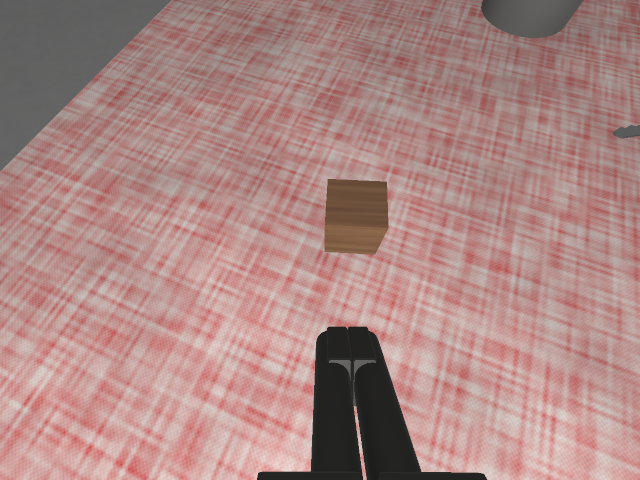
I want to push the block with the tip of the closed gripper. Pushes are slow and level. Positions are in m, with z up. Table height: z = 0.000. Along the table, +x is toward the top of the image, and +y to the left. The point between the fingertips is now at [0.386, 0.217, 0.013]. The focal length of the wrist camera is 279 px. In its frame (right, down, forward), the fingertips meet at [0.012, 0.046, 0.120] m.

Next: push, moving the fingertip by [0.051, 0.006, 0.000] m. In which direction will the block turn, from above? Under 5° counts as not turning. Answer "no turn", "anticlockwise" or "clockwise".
clockwise

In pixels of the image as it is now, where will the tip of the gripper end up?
[330, 237]

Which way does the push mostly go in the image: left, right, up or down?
up

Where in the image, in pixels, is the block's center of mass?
[353, 219]
